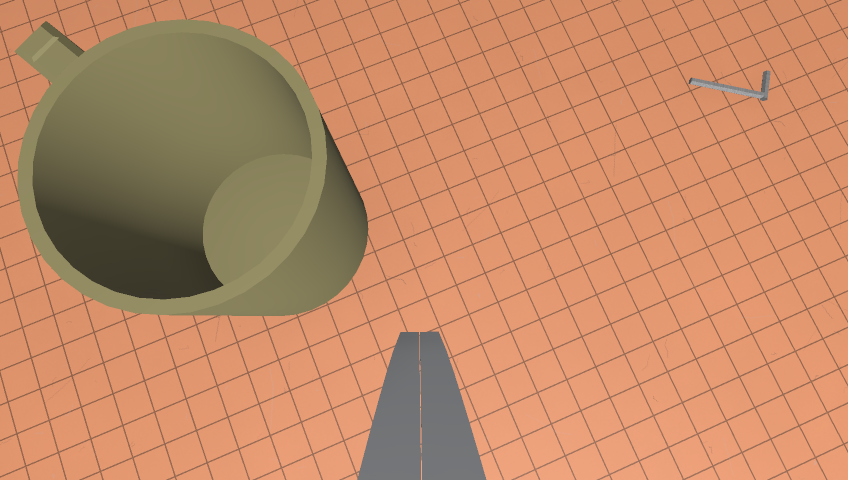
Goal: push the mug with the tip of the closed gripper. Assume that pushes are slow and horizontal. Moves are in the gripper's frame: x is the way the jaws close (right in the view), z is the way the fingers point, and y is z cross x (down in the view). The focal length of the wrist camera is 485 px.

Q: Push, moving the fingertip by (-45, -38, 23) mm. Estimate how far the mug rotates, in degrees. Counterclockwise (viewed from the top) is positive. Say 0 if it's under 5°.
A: 8

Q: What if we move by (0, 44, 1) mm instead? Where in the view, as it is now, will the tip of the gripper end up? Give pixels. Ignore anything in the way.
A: (421, 443)

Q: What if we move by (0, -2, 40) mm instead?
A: (418, 277)

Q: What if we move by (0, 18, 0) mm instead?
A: (420, 385)

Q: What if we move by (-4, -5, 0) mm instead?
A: (406, 327)

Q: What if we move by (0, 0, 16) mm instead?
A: (419, 313)
